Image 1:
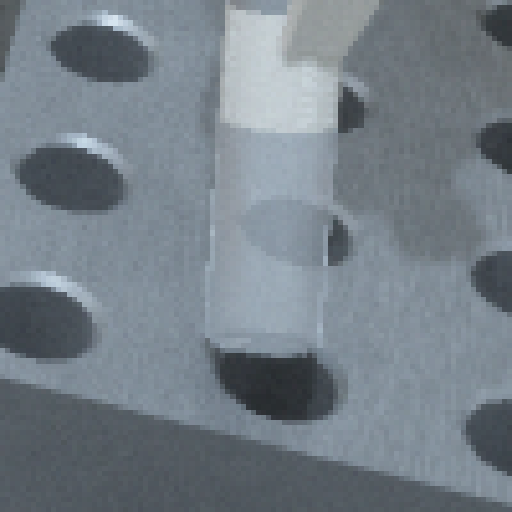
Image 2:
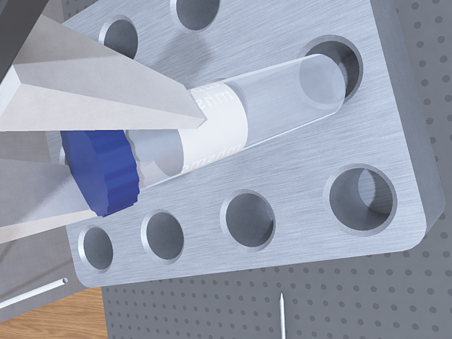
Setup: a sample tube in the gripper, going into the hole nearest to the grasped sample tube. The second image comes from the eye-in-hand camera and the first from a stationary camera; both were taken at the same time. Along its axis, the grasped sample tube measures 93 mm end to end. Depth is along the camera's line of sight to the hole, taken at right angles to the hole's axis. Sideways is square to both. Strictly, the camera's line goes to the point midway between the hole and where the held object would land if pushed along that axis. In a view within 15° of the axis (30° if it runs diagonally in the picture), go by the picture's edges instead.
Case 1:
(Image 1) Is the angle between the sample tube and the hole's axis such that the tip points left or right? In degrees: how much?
Right, 12 deg

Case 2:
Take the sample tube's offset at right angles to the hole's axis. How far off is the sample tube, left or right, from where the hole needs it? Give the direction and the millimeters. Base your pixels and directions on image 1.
5 mm left

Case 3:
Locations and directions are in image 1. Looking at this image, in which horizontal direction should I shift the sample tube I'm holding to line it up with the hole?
To the right.

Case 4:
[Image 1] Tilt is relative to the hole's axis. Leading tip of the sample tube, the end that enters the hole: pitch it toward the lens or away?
Away
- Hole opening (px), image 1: [280, 374]
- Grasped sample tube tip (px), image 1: [261, 343]
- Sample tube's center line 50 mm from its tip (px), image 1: [278, 102]
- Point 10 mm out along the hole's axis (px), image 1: [291, 337]
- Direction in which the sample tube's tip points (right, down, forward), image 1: [-0.04, 0.99, 0.15]
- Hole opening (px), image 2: [326, 72]
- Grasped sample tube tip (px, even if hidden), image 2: [322, 85]
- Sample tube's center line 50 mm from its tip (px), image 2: [214, 121]
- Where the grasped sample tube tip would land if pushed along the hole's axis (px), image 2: [327, 86]
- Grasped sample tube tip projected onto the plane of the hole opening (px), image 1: [255, 365]
